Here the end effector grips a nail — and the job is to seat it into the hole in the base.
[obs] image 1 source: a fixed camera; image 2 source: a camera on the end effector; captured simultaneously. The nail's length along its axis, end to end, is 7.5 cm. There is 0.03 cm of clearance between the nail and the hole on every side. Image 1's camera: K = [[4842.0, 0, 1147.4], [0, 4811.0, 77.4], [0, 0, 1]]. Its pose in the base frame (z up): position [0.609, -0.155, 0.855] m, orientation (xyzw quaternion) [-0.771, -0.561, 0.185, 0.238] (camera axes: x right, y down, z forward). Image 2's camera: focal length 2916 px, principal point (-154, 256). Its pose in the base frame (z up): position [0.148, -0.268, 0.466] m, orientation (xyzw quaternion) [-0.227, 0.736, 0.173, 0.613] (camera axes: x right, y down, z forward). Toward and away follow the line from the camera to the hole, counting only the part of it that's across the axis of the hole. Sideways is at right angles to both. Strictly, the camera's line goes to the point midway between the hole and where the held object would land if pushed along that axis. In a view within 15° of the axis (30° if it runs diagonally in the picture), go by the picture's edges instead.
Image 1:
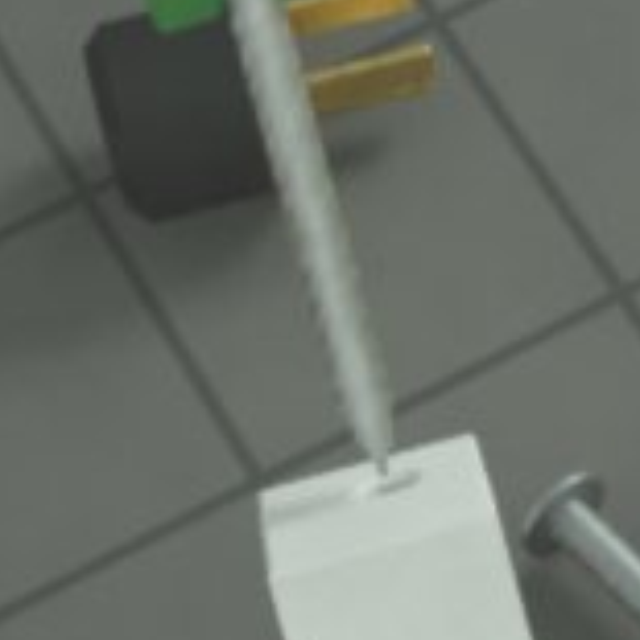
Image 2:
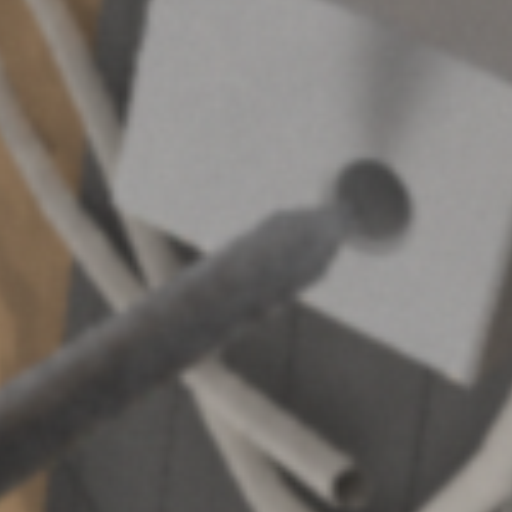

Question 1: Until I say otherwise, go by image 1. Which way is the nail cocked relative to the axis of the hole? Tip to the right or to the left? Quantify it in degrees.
0°
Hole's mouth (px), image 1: (387, 484)
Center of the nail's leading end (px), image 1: (384, 475)
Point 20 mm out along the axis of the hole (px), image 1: (342, 317)
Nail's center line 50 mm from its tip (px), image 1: (268, 52)
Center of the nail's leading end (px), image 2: (357, 206)
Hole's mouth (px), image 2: (367, 204)
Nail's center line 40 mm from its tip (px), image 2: (37, 418)
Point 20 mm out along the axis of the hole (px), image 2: (219, 302)
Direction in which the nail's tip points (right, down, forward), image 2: [0.63, -0.35, 0.69]
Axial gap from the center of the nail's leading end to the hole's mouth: 1.1 mm
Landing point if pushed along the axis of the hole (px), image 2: (365, 201)
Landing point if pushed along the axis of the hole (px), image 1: (387, 484)
